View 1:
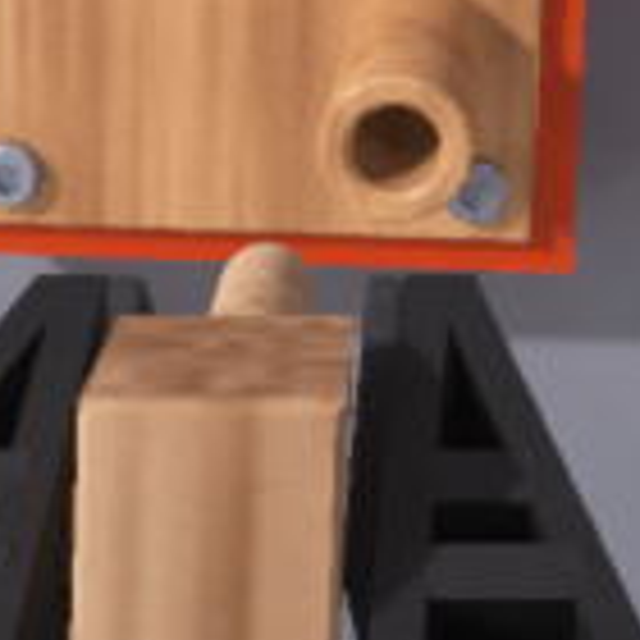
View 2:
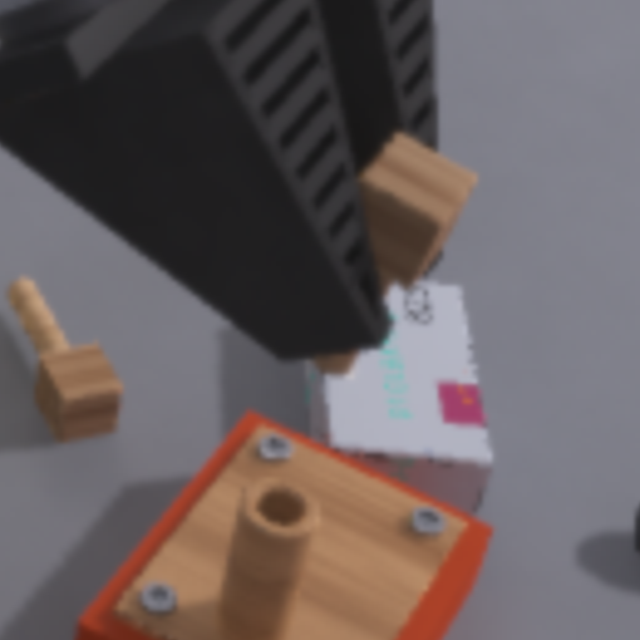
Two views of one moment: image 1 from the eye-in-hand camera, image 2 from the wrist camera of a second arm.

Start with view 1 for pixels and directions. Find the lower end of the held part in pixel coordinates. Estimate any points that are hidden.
[267, 289]
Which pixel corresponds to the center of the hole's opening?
[395, 151]
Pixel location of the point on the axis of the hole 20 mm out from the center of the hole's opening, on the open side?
[372, 260]
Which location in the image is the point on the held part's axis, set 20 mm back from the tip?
[242, 392]
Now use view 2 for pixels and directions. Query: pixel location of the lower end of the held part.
[331, 360]
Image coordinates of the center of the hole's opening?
[280, 505]
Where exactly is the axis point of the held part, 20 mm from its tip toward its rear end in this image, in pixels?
[374, 272]
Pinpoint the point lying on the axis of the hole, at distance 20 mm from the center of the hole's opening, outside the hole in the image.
[302, 412]
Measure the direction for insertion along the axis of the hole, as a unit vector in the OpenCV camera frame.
[-0.05, 0.79, 0.61]
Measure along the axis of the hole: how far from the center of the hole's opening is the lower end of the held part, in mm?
26.3 mm
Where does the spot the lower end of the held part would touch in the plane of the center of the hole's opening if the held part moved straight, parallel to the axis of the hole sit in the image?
[301, 483]
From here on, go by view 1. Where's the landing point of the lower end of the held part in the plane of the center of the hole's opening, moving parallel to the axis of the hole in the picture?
[314, 141]
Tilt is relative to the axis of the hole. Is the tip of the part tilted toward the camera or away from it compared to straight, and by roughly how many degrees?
Away from the camera, 9.9°
